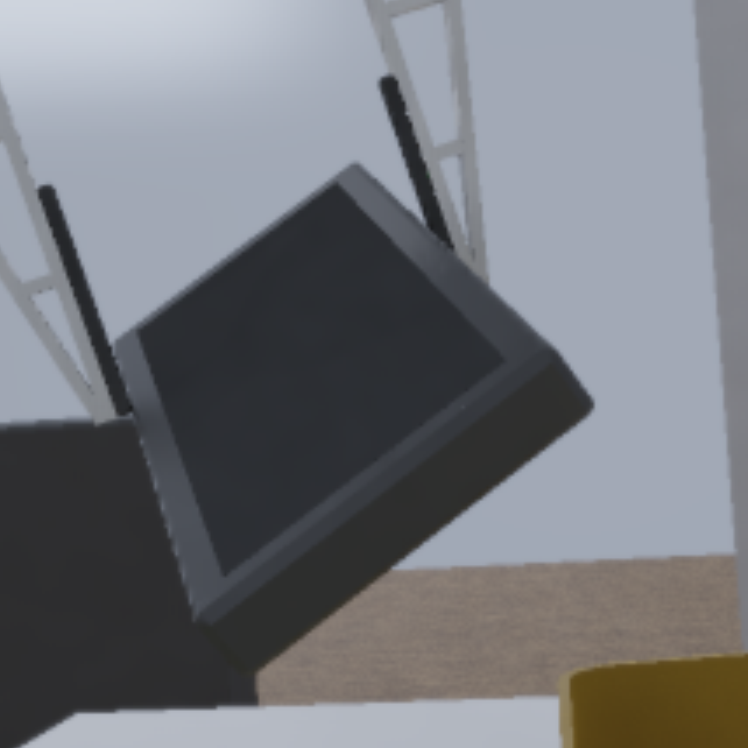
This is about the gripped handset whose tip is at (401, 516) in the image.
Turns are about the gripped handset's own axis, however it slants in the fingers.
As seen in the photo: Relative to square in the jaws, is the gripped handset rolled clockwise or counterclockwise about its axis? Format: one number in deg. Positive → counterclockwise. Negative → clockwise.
19
